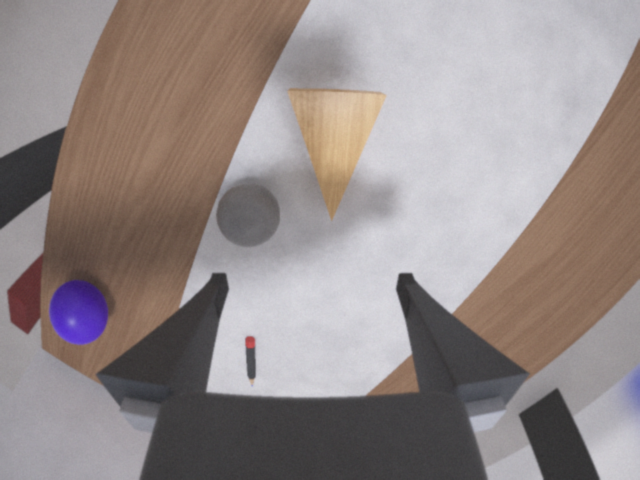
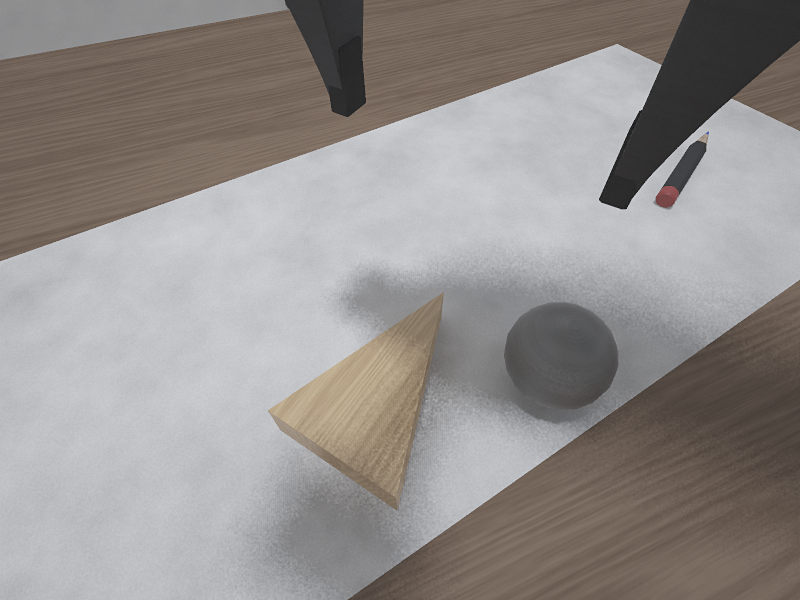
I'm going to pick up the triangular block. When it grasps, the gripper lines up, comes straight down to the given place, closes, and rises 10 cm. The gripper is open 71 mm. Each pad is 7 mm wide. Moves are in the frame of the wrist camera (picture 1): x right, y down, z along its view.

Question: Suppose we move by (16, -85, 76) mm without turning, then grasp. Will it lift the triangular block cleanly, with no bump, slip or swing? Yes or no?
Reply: Yes
